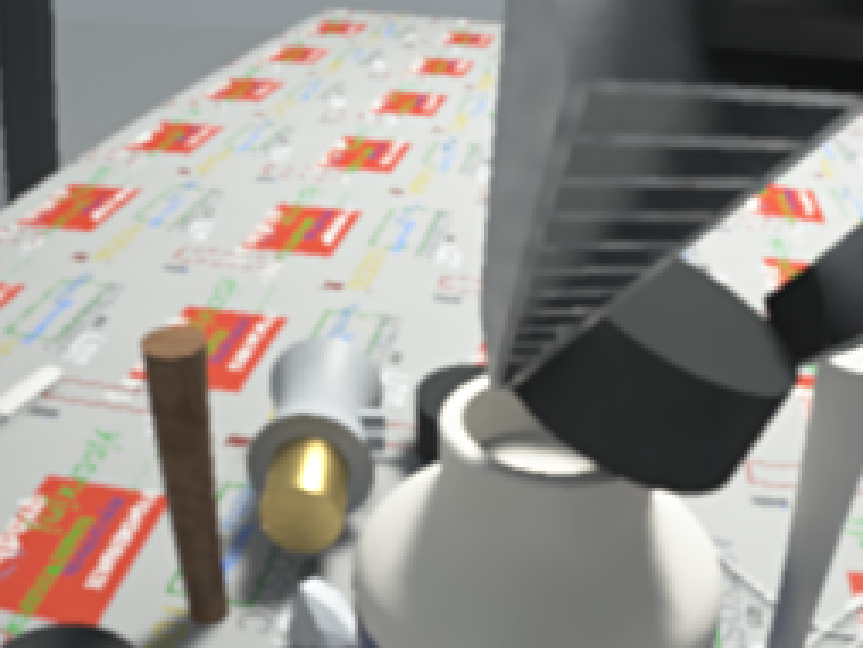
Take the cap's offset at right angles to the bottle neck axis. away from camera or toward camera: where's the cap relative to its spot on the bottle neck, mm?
toward camera, 11 mm
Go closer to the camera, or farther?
Farther.
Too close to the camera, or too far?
Too close.
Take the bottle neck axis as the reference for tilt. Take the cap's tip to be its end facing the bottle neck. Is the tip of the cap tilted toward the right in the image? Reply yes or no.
no
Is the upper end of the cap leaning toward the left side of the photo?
No
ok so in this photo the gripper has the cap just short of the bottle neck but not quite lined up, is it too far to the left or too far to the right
too far to the right
